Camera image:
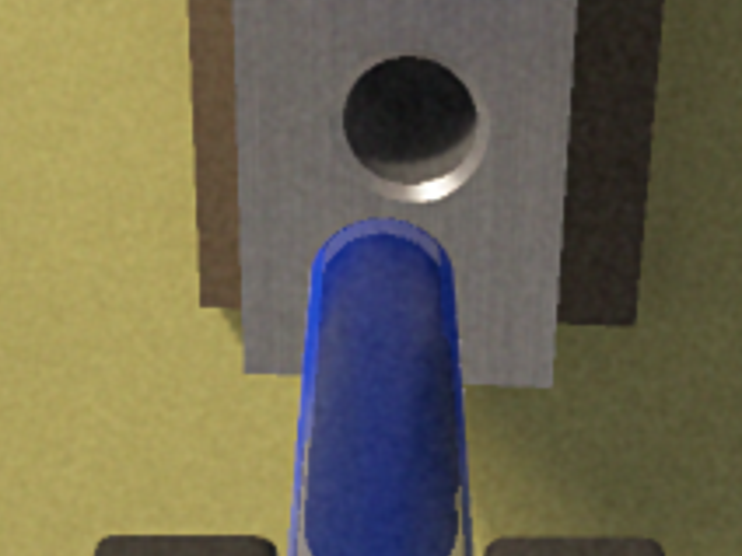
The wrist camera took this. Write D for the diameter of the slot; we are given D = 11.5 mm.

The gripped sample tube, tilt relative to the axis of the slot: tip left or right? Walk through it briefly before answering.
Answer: Tip at (382, 279)
30 mm back along its center line: (381, 509)
If it were straight, that would be at (343, 497)
The difference has a component of 39.6 px right
At about 17.48 px/mm, that's 39.6 / 17.48 = 2.3 mm
Its rear end leans asin(2.3 / 30) = 4° that way, so its tip points left
Answer: Left
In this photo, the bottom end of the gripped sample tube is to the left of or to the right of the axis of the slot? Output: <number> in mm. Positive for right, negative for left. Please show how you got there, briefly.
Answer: Tip at (382, 279), slot at (409, 126)
Gap along the axis ≈ 30.4 mm
Pushed straight in, it lands at (409, 129)
Its miss has a component of 0.8 px right
Scale that way ≈ 11.85 px/mm
Offset = 0.8 / 11.85 = 0.1 mm
Answer: 0.1
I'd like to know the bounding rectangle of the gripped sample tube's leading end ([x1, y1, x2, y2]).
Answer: [317, 219, 447, 337]
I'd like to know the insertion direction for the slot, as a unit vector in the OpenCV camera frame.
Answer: [0.05, -0.51, 0.86]
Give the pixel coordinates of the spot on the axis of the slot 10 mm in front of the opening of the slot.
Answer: (401, 169)
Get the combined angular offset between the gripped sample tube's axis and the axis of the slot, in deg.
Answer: 4
